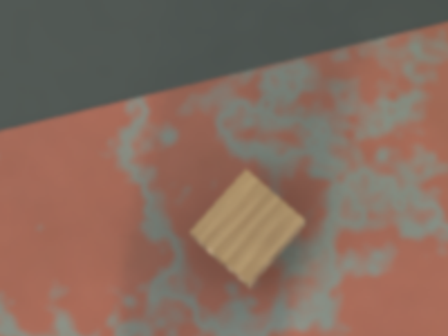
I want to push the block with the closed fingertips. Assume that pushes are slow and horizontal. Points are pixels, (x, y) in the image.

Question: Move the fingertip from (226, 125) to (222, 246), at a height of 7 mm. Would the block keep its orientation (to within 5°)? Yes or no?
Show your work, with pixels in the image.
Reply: In the image, it goes mostly down.
The center of mass is at (247, 228).
The push's line passes left of the center of mass.
Pushing down, left of the center of mass, turns it counterclockwise.
Answer: No
